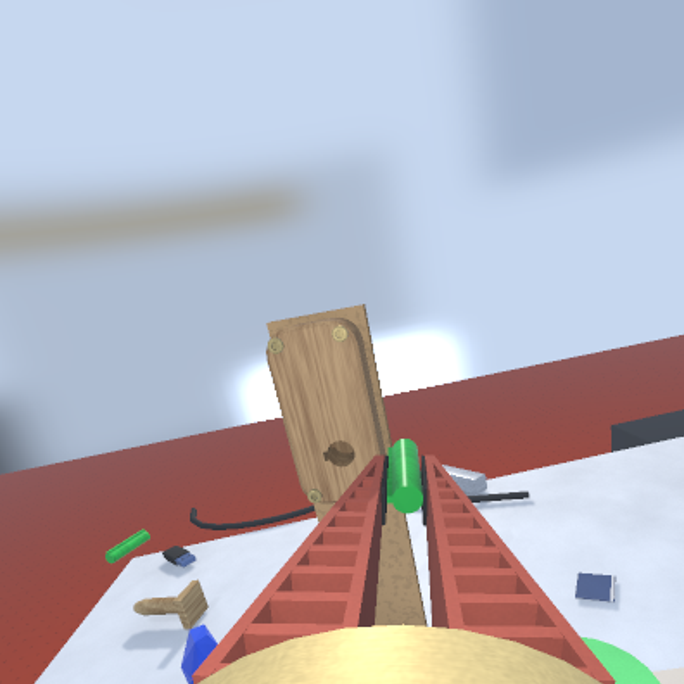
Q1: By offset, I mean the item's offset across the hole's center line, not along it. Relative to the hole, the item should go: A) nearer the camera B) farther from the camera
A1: B
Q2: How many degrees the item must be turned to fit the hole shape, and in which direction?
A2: 10° counterclockwise
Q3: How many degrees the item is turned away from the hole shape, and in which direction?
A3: 10° clockwise
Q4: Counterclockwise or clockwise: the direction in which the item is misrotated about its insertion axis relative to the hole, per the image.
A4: clockwise
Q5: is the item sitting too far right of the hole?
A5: yes
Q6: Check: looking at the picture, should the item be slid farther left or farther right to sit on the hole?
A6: Farther left
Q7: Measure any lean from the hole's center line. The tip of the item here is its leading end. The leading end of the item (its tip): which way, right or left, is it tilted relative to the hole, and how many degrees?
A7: Left, 3°
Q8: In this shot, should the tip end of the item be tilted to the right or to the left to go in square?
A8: It should be tilted to the right.
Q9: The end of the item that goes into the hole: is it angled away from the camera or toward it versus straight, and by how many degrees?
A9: Toward the camera, 3°
